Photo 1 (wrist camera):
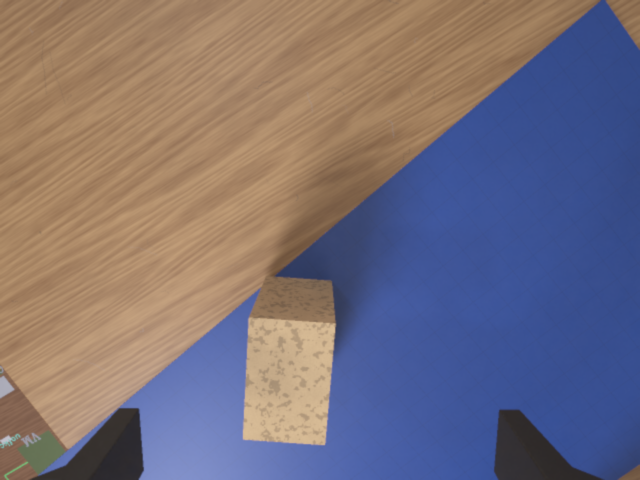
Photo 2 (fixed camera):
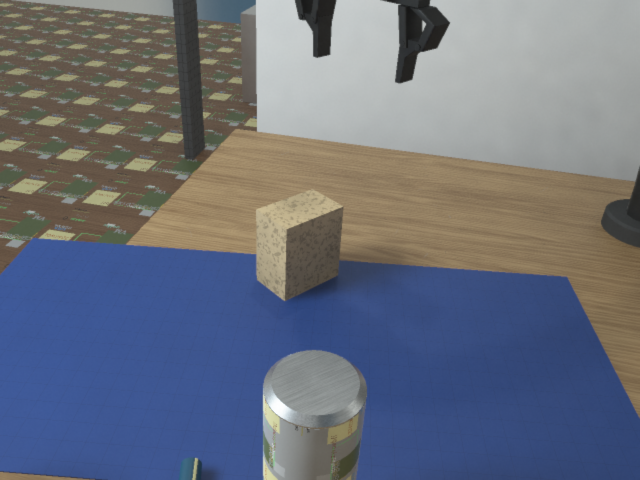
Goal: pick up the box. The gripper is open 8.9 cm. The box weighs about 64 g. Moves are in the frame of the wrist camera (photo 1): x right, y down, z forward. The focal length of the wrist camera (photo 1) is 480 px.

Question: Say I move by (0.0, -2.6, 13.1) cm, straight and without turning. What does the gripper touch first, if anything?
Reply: Nothing

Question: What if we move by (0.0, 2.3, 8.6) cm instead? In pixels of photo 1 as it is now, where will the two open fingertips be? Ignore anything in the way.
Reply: (215, 411) and (422, 411)

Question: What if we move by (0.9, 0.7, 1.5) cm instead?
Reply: (194, 443) and (508, 444)

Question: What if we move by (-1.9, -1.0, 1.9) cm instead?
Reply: (102, 377) and (408, 378)

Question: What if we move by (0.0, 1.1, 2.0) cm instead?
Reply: (167, 450) and (471, 451)

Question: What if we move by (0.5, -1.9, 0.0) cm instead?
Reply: (162, 365) and (516, 366)
